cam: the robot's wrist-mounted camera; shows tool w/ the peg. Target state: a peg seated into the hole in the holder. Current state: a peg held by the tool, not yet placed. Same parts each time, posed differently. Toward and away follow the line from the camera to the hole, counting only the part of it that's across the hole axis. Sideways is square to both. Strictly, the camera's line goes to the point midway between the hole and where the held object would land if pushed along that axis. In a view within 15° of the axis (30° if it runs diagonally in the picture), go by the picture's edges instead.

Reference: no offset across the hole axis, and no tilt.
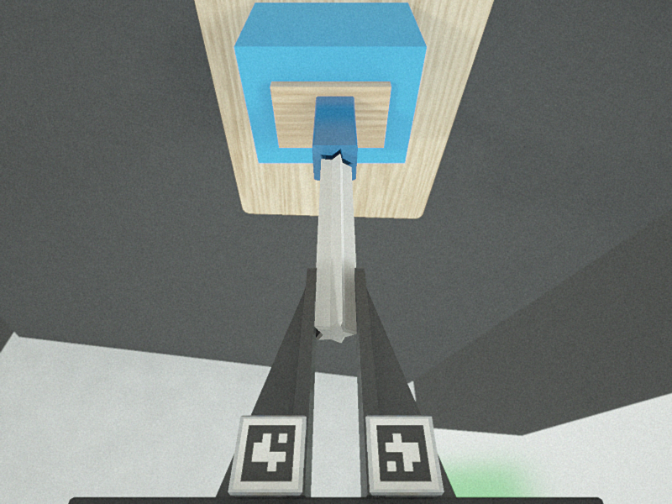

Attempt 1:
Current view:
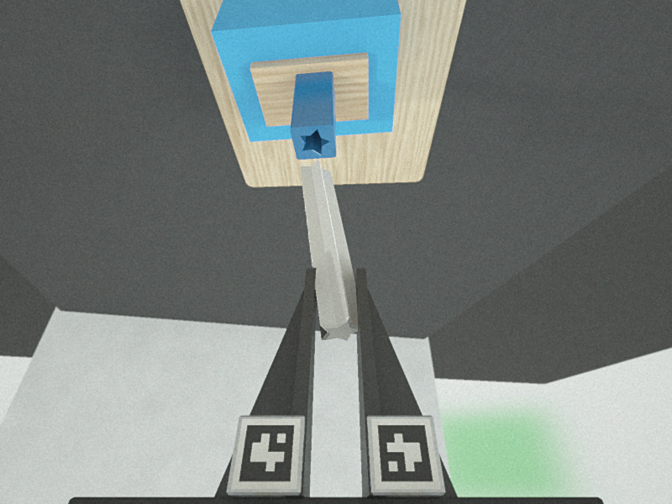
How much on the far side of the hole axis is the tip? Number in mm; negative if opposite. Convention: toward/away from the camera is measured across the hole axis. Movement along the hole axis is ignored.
3
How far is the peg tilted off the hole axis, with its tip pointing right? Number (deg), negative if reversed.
-7
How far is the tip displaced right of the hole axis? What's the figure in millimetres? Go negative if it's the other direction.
1

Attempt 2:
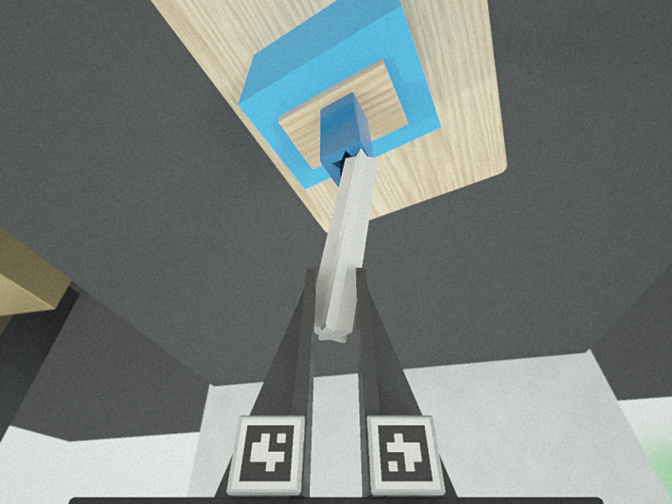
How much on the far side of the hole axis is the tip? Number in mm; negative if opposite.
-2
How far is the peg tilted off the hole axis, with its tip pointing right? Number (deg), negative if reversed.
12
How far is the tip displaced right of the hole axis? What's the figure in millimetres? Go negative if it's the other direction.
7

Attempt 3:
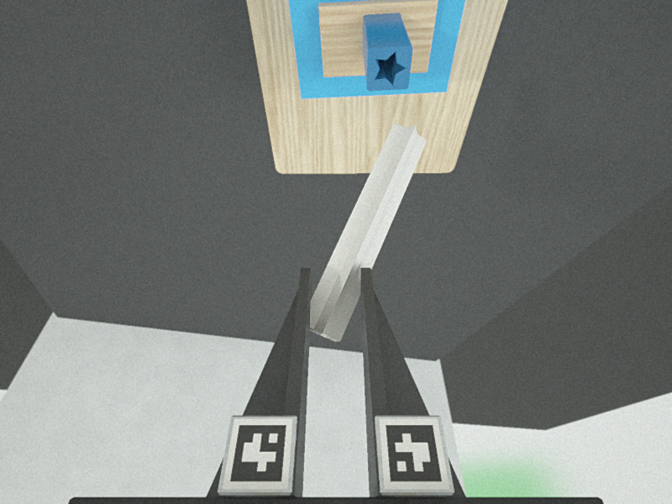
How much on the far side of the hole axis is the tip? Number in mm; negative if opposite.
6
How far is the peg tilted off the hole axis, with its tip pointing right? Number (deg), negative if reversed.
31
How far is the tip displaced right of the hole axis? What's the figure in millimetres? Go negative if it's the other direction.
2

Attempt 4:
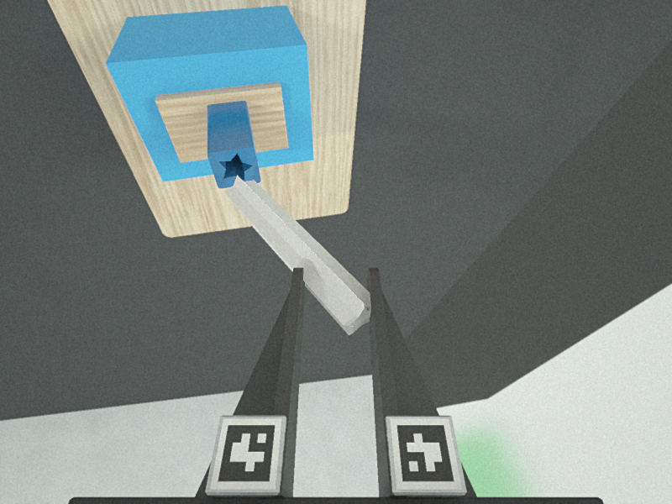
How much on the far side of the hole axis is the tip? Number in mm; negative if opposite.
3
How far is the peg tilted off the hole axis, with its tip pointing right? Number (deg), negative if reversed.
-23
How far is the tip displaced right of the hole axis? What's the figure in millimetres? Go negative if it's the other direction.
1

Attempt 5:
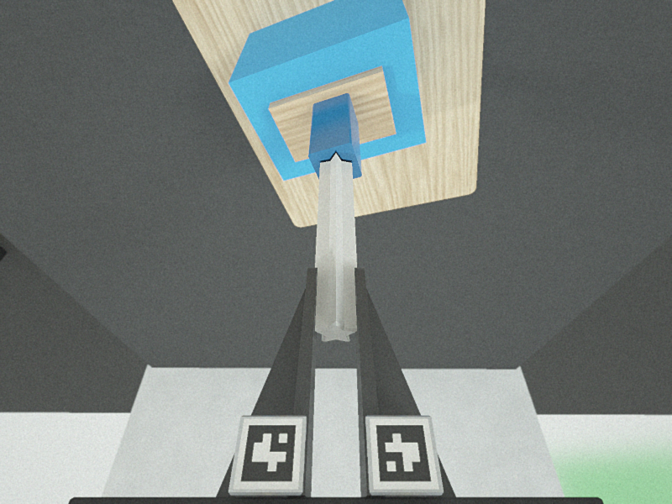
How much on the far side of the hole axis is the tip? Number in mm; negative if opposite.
0
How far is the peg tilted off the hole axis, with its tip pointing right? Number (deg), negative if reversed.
0
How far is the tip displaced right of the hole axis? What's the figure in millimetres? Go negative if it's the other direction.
0

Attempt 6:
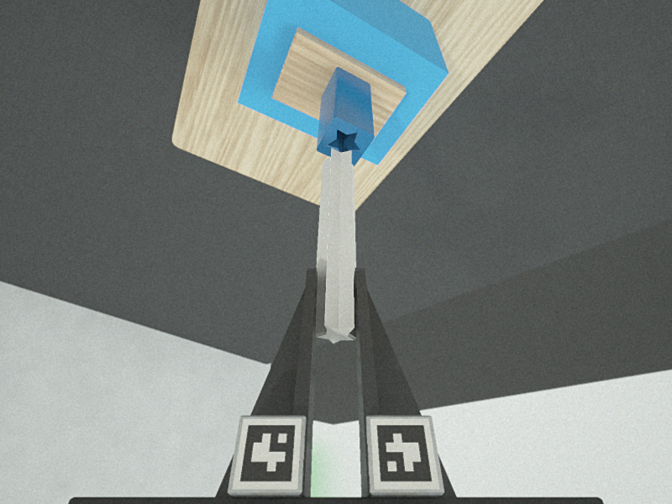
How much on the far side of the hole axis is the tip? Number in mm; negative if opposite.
5
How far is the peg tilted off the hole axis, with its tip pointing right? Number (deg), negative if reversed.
0
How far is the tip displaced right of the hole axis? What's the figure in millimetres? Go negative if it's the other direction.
-3

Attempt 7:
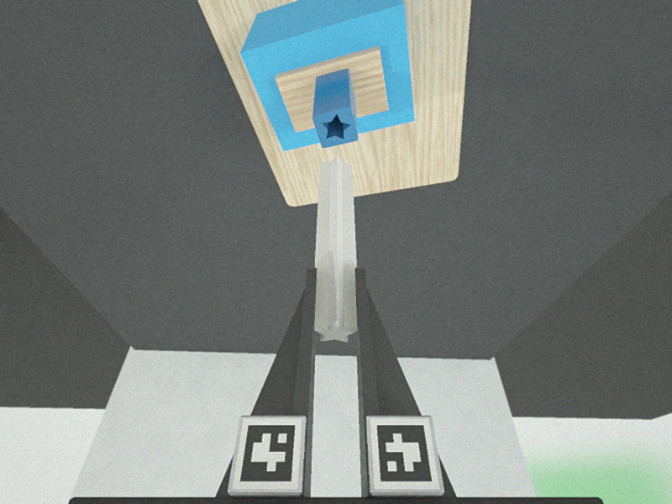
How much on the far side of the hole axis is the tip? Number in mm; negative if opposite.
0
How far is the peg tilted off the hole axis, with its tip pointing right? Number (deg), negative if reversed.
0
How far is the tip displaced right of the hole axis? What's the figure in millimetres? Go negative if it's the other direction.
0
